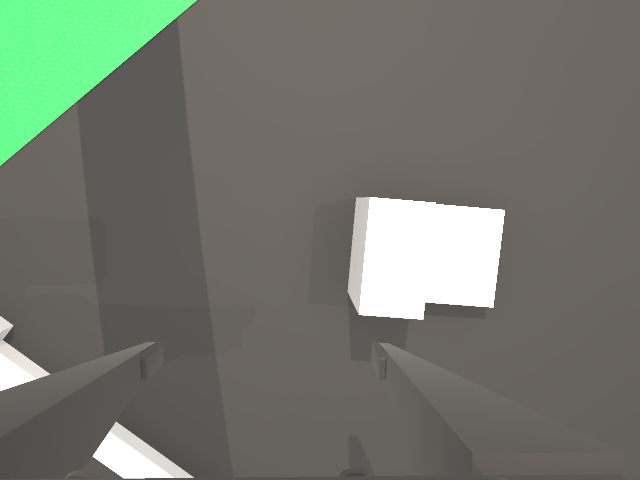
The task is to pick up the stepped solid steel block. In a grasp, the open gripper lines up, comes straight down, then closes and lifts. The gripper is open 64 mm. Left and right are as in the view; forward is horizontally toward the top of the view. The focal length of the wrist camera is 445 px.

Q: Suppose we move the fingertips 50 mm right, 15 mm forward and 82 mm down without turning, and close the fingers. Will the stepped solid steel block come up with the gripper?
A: Yes

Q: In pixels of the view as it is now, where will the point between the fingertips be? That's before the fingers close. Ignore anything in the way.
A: (382, 263)

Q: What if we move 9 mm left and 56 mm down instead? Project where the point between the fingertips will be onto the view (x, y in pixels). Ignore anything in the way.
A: (257, 308)

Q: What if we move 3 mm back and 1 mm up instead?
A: (268, 361)
